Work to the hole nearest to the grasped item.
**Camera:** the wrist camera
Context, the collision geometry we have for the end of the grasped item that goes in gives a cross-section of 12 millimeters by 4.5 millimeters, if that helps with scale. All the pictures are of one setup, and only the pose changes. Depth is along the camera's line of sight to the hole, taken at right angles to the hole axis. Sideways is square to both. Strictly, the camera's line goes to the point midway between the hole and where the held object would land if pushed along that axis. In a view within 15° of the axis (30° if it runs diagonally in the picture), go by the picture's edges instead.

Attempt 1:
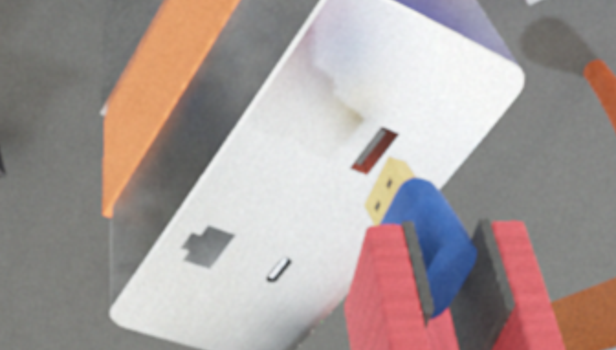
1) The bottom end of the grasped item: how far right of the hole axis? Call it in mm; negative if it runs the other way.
-0.2
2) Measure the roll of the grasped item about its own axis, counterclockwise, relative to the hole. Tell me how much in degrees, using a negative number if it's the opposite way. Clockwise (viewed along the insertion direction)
6
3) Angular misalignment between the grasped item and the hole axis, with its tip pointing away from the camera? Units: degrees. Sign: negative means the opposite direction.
8
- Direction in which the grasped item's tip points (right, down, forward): [-0.09, -0.44, 0.89]
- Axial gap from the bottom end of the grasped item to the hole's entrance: 9.8 mm

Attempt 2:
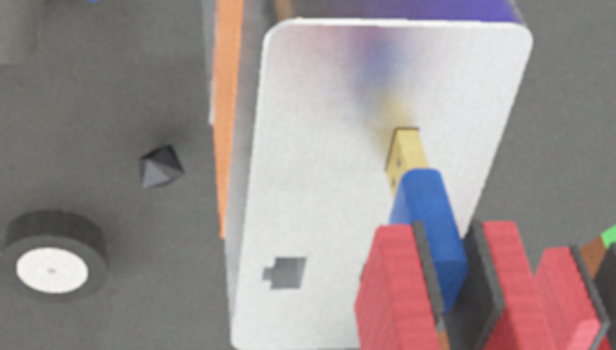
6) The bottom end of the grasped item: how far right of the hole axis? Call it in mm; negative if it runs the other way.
-0.1
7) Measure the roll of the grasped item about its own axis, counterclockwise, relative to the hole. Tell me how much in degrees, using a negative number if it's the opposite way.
0
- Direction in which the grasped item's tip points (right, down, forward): [-0.01, -0.68, 0.74]
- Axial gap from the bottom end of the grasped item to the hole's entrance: 0.2 mm
